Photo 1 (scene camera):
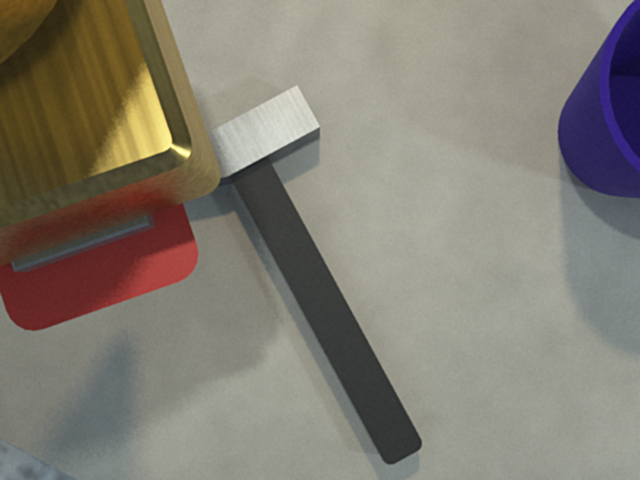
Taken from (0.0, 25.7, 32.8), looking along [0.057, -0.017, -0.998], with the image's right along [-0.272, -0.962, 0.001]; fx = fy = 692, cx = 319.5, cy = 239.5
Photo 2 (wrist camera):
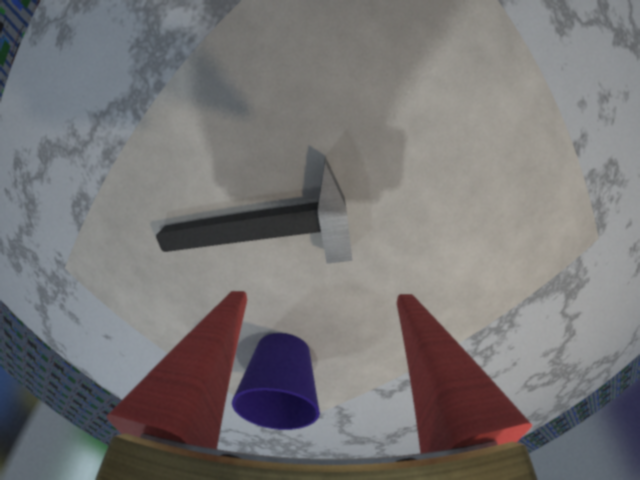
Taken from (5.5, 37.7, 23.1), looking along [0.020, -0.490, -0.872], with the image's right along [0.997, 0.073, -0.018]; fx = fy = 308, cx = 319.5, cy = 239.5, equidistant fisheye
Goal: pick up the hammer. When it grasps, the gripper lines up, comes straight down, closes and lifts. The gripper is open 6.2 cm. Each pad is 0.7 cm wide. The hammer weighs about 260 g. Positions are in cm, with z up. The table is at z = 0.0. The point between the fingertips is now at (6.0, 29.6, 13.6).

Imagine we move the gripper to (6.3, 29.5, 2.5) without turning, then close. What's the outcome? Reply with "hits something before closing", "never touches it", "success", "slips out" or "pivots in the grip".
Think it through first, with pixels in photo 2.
Open fingertips: (286, 199) and (371, 200)
Their height above the table: 2.5 cm
Way in: clear.
Between the pads: nothing. They close 0.4 cm short of it.
Answer: never touches it
